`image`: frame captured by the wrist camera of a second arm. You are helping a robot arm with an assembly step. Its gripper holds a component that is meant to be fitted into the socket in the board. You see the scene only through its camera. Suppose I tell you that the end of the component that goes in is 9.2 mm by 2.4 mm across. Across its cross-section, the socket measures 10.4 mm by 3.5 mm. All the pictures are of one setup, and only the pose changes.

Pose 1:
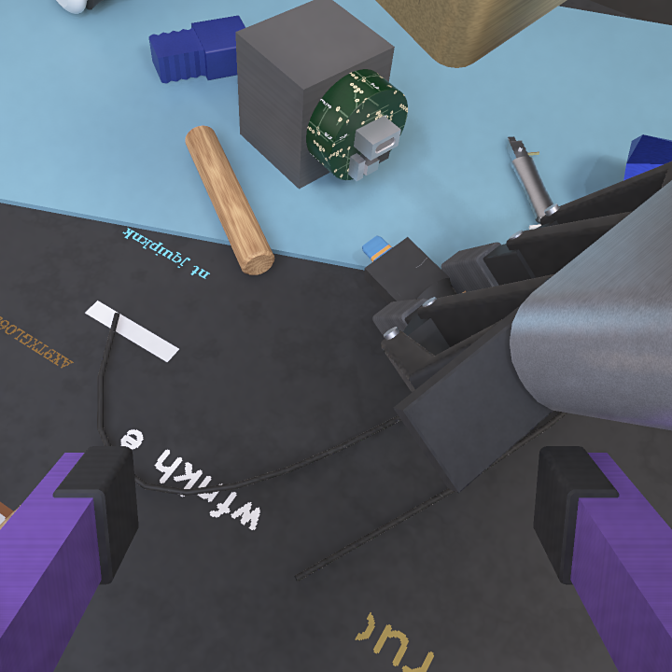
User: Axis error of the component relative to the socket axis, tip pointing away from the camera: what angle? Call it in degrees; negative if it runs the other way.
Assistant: -1
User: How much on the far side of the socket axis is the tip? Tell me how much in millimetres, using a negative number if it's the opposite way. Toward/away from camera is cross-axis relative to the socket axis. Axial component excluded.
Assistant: -14.8
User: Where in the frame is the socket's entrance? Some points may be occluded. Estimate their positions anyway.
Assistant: (385, 145)
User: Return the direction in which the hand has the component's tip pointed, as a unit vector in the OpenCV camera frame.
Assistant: [-0.63, -0.69, 0.36]

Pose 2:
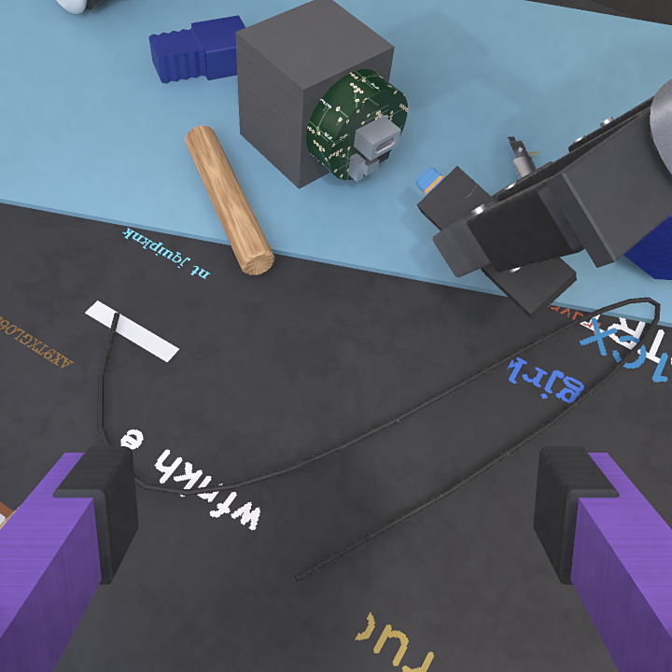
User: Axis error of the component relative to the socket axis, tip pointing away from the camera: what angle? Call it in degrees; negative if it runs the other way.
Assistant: 0
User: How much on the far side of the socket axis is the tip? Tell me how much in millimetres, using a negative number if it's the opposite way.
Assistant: -2.9
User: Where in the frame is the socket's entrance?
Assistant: (385, 145)
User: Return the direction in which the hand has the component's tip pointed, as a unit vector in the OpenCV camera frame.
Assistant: [-0.61, -0.70, 0.37]

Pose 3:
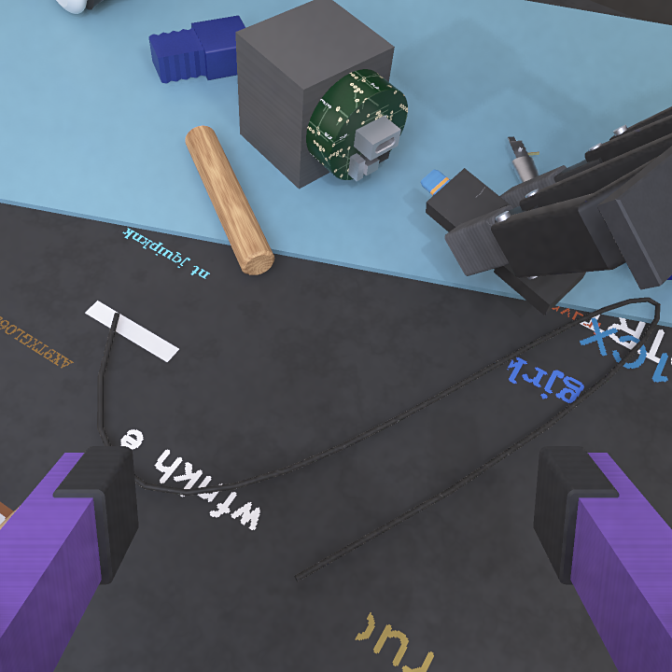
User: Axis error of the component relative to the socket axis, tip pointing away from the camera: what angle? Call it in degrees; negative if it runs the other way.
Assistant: -5
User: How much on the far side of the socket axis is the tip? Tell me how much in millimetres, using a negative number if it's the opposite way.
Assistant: 0.8
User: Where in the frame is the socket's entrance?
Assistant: (385, 145)
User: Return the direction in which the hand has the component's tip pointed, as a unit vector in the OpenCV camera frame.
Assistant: [-0.68, -0.67, 0.31]

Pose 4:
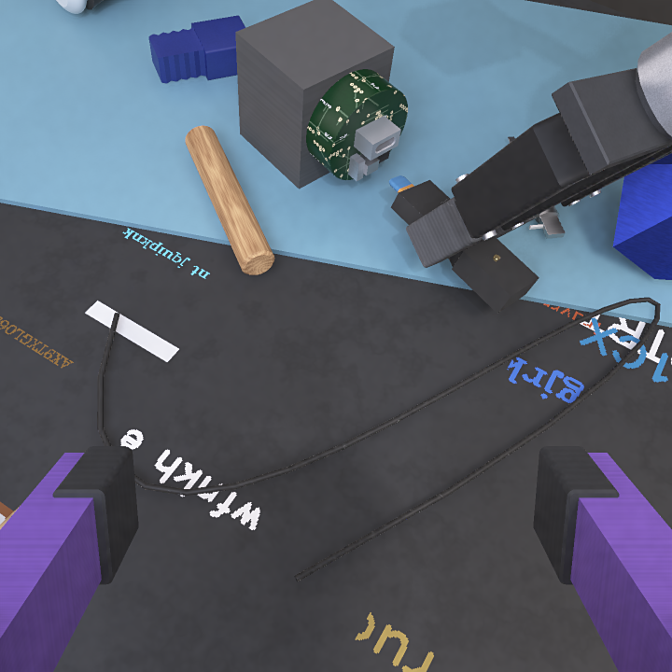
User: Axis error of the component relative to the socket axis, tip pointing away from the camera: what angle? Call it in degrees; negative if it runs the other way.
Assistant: -6
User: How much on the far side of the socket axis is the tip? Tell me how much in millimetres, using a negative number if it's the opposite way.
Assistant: 8.1
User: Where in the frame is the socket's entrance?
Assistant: (385, 145)
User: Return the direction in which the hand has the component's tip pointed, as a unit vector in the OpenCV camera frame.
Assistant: [-0.66, -0.70, 0.28]

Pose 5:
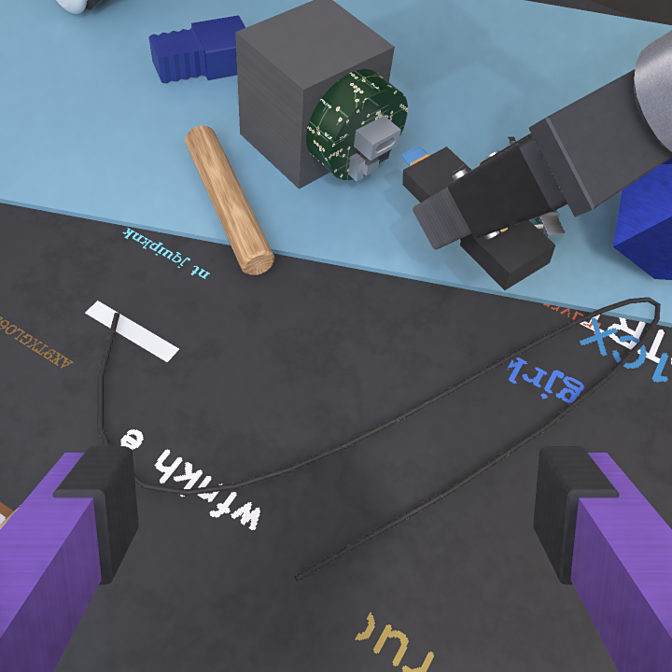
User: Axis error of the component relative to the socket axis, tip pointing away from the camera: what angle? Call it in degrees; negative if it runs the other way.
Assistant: 6
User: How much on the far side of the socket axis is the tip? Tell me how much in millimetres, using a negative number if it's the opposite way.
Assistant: -1.7
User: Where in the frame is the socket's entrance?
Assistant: (385, 145)
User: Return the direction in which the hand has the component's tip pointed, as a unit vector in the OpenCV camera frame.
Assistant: [-0.55, -0.70, 0.46]

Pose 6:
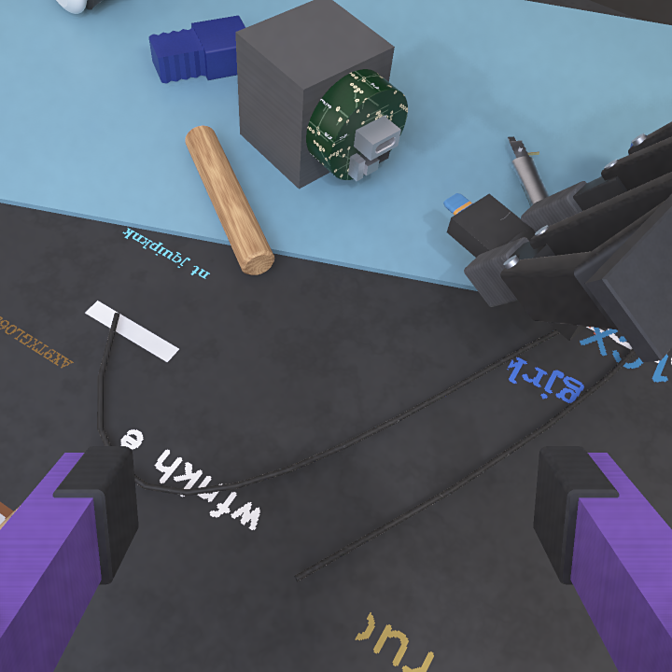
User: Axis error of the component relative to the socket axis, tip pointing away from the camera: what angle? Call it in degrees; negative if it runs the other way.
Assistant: 0
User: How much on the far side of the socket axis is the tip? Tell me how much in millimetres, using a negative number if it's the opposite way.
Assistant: -0.2
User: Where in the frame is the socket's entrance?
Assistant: (385, 145)
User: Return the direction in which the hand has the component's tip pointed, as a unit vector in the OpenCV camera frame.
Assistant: [-0.64, -0.66, 0.38]

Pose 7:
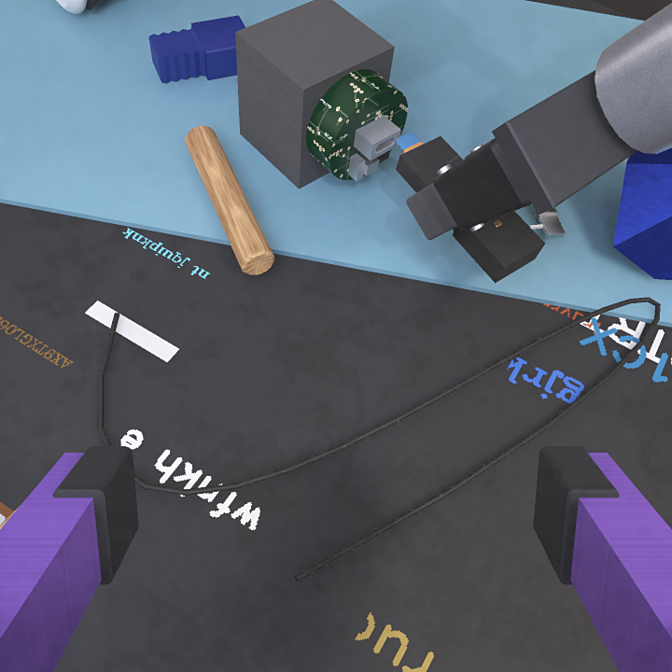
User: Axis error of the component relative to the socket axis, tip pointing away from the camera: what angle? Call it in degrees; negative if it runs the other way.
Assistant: -2
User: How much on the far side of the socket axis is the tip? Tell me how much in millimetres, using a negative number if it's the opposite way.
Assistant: -0.9
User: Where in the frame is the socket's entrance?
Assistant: (385, 145)
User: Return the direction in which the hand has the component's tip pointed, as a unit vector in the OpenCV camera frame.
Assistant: [-0.58, -0.75, 0.32]

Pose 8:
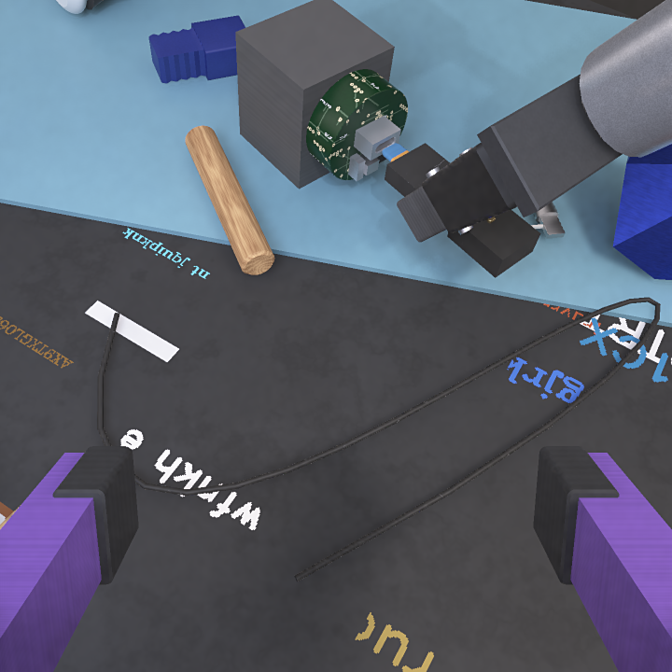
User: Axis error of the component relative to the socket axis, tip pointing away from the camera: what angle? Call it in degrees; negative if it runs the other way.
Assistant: 0
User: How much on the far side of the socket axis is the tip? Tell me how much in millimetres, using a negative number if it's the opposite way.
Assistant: 0.0
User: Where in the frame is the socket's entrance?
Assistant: (385, 145)
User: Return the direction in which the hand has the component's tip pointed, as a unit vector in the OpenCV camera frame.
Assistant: [-0.64, -0.66, 0.38]
